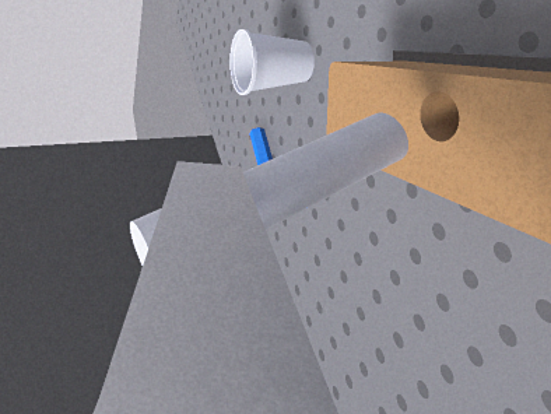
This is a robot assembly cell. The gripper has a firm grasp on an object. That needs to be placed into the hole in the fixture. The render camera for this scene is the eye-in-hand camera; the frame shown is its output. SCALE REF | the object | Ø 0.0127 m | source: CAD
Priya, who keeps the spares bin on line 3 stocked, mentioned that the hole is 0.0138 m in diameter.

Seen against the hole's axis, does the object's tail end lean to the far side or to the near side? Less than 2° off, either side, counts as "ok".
near side
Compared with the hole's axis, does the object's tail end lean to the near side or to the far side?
near side
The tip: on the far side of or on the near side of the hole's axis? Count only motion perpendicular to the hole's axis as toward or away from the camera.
near side
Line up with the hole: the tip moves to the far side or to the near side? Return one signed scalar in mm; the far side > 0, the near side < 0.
+5
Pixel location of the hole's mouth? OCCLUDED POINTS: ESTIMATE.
(438, 116)
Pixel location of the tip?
(386, 136)
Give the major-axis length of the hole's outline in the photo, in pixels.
50 px
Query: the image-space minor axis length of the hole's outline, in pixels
38 px
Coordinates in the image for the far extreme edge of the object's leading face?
(368, 138)
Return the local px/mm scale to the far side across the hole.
2.8
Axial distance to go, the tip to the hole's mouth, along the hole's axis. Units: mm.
22 mm
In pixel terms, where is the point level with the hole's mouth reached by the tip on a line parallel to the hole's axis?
(455, 132)
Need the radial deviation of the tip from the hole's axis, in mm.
7 mm
